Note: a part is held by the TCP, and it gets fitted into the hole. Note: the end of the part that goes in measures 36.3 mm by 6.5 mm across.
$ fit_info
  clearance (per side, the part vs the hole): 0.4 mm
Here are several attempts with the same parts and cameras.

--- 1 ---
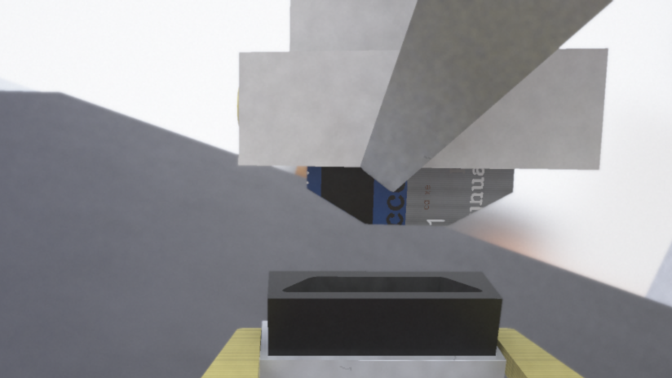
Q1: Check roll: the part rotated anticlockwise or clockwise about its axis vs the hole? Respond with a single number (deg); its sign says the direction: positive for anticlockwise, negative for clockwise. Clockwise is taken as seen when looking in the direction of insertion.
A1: -8

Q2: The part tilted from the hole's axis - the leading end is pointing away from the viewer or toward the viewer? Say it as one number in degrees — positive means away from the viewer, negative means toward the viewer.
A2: -12

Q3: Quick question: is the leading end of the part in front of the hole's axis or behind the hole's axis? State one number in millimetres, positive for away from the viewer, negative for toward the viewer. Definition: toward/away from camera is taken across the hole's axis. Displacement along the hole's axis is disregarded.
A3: 1

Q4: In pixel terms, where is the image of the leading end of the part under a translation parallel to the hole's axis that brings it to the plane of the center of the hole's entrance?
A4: (401, 282)

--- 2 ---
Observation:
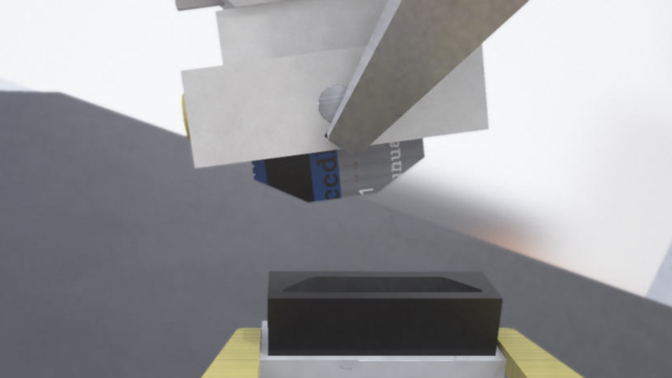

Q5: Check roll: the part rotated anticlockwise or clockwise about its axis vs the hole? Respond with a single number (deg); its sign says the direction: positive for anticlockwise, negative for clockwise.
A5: 2

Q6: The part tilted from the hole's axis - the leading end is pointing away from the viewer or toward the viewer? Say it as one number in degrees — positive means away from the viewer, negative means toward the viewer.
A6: -9

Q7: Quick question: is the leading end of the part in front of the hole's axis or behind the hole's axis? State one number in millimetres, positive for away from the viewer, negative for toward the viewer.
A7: 21

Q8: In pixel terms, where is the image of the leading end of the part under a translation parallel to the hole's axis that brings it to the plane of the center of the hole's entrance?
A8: (339, 244)

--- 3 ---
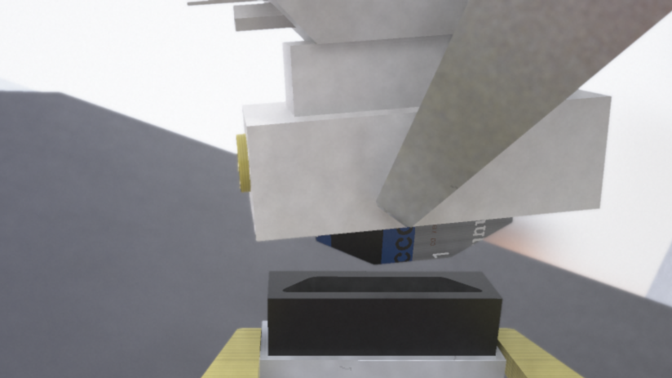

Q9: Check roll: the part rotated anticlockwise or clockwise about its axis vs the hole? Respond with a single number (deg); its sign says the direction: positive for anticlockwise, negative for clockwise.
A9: 5

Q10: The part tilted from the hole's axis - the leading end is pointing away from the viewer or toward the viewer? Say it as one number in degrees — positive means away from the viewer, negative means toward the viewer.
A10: 1

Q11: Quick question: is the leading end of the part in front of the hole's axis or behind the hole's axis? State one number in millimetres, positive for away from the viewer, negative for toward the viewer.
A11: 2

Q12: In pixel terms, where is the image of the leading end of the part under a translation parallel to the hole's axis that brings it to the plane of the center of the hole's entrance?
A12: (408, 282)

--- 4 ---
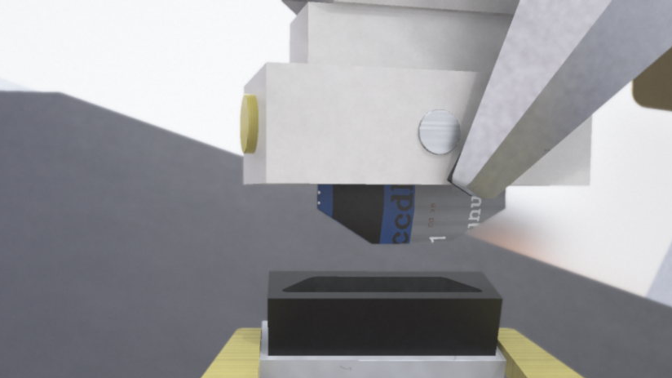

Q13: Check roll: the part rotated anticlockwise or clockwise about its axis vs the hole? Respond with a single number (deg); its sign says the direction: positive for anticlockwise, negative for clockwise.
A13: 12

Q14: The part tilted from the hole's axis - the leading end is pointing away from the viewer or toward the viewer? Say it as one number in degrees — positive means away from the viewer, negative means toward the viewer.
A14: -15

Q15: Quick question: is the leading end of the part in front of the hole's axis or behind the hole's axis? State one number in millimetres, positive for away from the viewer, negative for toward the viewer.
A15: 1

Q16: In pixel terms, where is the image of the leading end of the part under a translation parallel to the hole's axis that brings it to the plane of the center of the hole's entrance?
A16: (404, 283)

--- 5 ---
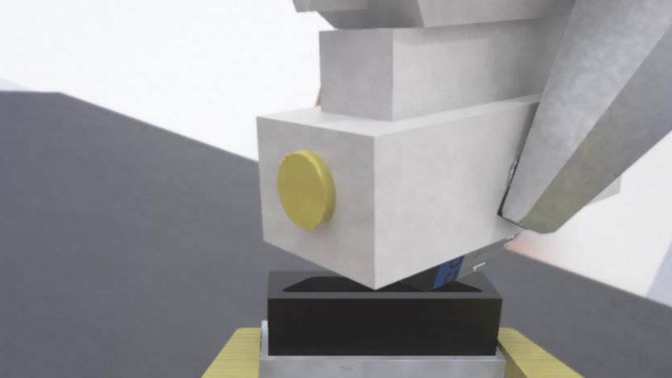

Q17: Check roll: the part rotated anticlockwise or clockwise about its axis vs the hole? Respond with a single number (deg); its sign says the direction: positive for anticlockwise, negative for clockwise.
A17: 36

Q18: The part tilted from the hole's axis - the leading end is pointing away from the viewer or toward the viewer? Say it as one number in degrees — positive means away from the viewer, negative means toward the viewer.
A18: 1

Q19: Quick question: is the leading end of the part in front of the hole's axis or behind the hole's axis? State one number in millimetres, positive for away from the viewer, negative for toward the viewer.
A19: -10

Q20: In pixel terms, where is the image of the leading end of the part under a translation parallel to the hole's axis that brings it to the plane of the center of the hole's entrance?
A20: (447, 314)

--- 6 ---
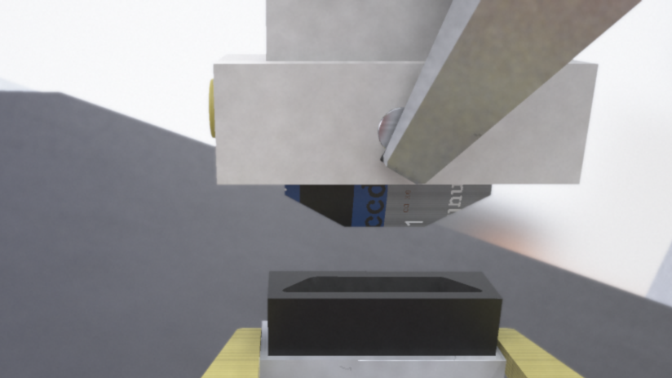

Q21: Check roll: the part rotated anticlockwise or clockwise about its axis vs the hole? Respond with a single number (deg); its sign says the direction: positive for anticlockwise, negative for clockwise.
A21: 0

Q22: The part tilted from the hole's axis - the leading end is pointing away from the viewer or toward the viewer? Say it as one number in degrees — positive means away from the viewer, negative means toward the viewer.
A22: 0

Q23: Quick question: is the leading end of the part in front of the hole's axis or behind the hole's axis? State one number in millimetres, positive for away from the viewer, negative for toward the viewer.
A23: 0

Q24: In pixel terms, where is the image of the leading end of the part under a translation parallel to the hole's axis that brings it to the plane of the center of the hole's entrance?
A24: (380, 284)

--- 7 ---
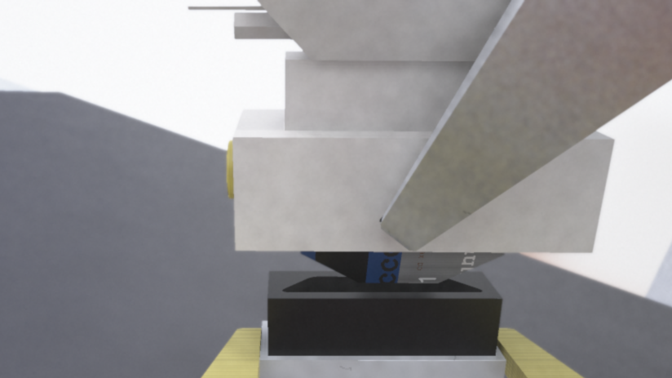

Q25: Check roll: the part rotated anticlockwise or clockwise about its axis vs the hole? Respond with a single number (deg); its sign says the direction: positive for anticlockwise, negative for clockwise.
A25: 0

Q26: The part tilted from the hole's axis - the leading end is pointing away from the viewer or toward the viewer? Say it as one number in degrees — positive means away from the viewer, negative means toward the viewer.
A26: 2

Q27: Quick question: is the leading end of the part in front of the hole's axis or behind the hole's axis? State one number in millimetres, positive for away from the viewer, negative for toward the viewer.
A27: -1

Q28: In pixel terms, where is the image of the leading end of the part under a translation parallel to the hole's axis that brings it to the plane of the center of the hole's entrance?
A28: (396, 287)
